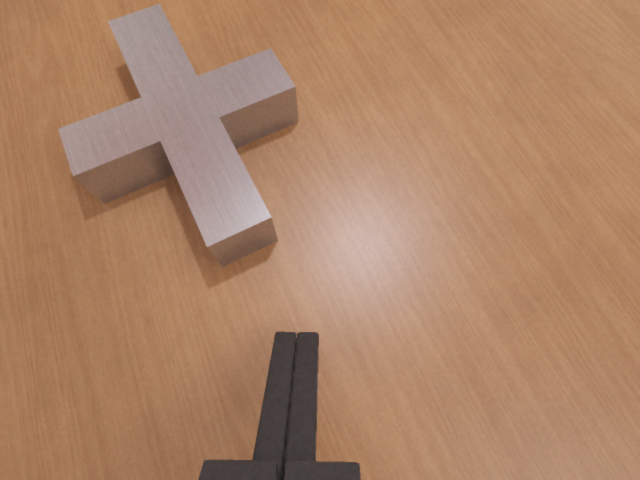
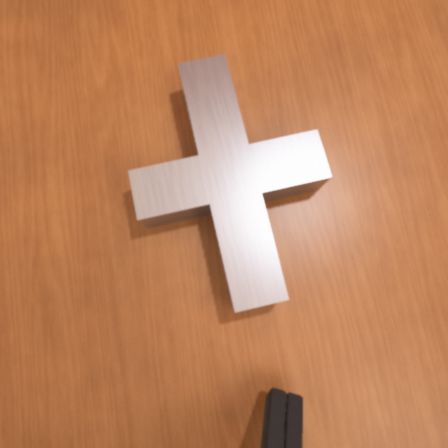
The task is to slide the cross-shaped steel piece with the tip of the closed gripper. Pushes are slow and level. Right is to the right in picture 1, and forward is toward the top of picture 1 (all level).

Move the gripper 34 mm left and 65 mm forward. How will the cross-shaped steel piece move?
It slides along with almost no turn.

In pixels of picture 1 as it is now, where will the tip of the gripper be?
(225, 195)

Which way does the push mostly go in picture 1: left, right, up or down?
up
